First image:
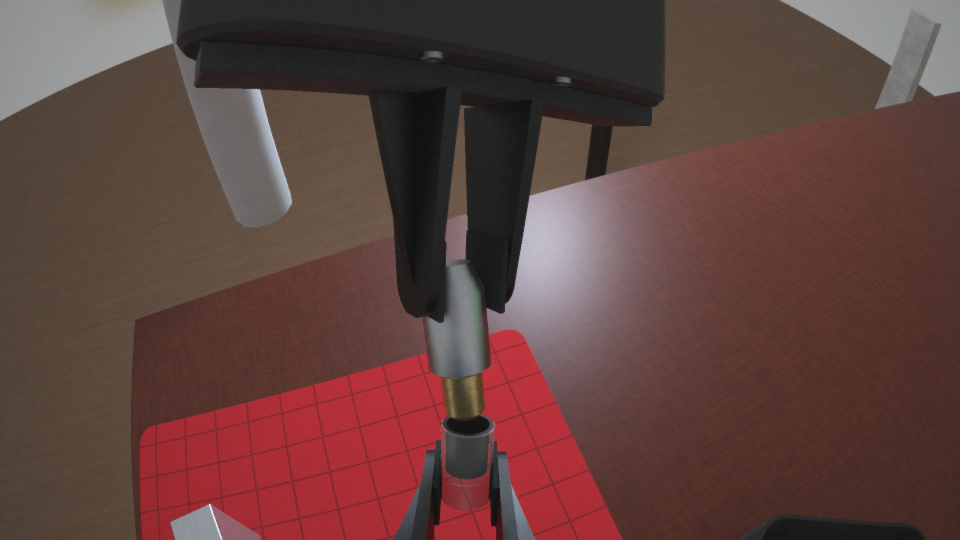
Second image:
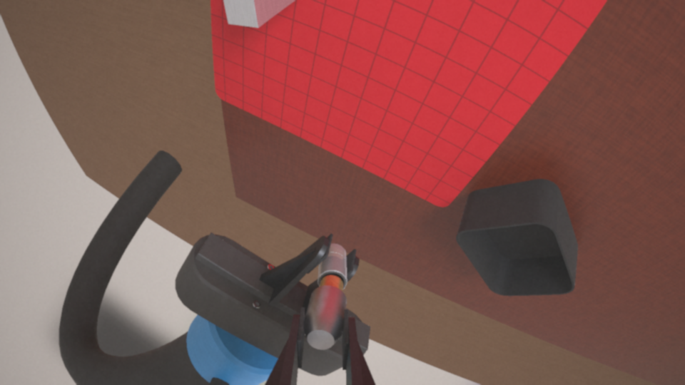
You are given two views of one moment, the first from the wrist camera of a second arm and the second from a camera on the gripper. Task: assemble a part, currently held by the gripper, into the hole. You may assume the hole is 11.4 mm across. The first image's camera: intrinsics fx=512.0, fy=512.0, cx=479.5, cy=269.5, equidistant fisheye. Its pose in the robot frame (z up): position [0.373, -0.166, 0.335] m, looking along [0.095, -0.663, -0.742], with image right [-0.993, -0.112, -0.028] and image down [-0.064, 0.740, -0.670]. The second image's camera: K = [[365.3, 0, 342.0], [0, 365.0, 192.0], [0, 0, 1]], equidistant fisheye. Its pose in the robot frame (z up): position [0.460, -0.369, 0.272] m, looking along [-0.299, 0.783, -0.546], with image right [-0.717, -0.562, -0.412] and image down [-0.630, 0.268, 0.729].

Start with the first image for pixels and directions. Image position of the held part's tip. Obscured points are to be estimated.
(465, 414)

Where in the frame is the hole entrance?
(468, 423)

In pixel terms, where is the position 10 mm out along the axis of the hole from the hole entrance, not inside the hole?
(469, 389)

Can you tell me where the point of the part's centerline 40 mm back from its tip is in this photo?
(449, 264)

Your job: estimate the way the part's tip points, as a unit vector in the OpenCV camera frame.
[0.09, 0.98, 0.17]

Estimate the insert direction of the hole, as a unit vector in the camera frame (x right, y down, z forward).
[-0.05, 0.98, 0.19]

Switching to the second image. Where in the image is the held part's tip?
(332, 283)

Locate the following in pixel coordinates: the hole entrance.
(332, 282)

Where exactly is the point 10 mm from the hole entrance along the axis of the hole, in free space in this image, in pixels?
(332, 295)

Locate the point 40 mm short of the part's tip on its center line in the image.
(320, 339)

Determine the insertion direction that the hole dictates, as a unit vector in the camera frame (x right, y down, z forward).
[-0.01, -0.42, 0.91]

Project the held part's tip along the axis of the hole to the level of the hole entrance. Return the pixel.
(332, 280)

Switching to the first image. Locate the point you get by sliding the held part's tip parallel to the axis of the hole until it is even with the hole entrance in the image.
(465, 421)

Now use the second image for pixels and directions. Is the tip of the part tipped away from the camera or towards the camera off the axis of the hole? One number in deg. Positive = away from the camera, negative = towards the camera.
5.5

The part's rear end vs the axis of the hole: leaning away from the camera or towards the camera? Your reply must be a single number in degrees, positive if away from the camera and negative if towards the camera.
-5.5

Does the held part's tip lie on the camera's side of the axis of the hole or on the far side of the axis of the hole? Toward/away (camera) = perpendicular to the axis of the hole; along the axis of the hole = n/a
camera's side

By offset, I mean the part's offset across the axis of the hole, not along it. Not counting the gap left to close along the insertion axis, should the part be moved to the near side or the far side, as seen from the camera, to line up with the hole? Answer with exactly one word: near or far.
far

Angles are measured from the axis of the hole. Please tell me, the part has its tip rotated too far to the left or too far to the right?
Too far to the right.

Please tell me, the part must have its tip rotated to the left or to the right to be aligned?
To the left.
